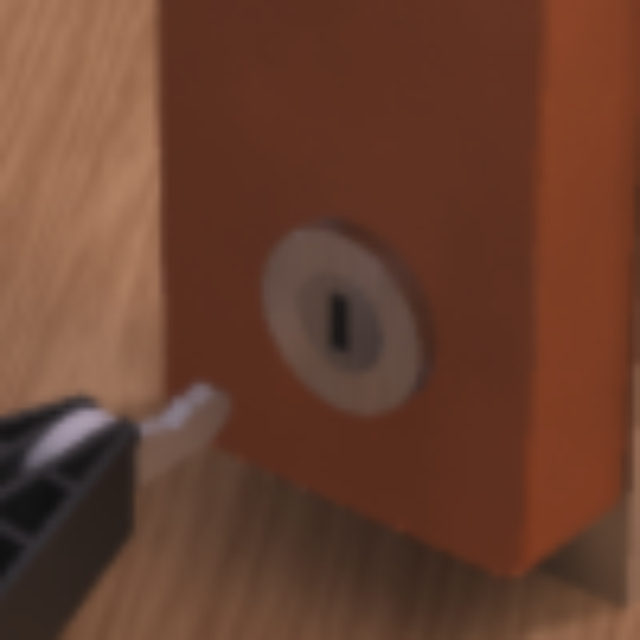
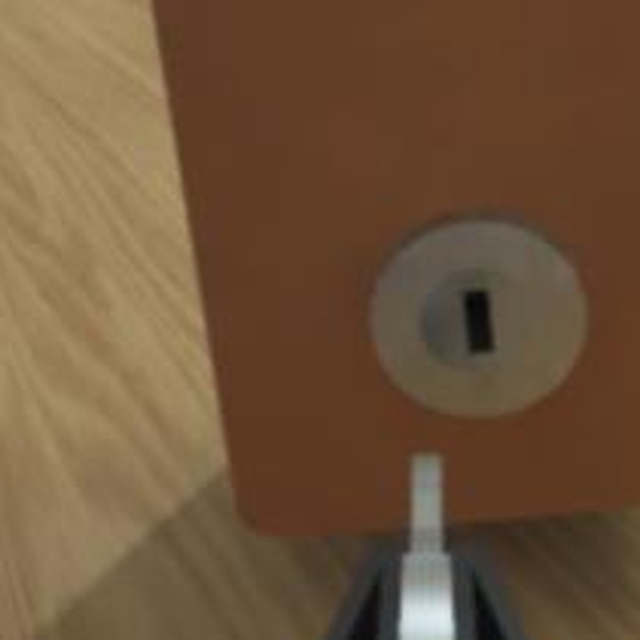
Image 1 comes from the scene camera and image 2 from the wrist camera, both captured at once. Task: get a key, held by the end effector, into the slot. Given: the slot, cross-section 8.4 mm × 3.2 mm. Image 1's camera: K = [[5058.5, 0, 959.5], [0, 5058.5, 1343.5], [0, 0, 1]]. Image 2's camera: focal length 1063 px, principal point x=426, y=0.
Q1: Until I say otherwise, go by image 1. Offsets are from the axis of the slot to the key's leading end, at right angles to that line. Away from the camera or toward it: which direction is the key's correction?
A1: Toward the camera.
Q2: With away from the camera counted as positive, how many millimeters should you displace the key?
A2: -9.7 mm
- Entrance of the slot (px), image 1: x=340, y=323
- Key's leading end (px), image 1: x=222, y=399
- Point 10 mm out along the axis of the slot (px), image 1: x=291, y=353
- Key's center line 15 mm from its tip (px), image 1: x=146, y=447
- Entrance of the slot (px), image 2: x=478, y=321
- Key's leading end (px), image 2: x=426, y=465
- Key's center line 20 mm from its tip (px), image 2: x=426, y=616
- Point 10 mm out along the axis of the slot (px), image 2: x=482, y=370
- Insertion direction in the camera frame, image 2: [0.00, -0.23, 0.97]
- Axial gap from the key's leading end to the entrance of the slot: 15.7 mm
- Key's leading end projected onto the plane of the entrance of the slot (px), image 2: x=426, y=378
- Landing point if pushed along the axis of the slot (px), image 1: x=298, y=351
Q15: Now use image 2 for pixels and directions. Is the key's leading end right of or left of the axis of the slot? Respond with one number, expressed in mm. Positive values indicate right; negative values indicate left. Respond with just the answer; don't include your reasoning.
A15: -6.5
